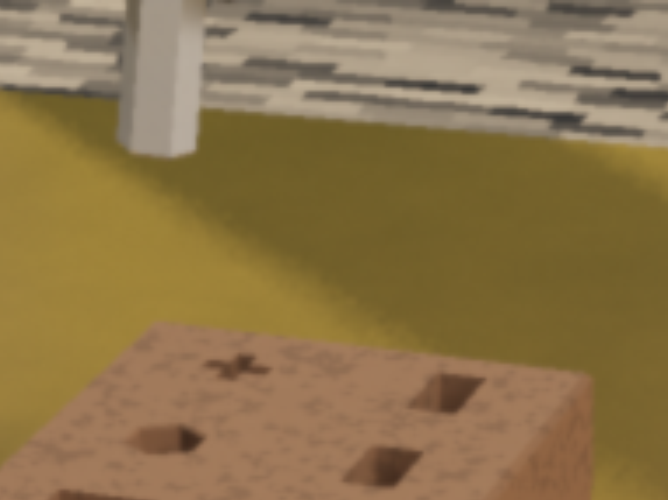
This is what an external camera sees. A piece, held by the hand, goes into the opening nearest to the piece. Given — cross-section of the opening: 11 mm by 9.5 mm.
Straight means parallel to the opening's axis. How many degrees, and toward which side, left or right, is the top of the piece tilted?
6 degrees, right
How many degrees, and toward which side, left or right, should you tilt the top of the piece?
6 degrees, left
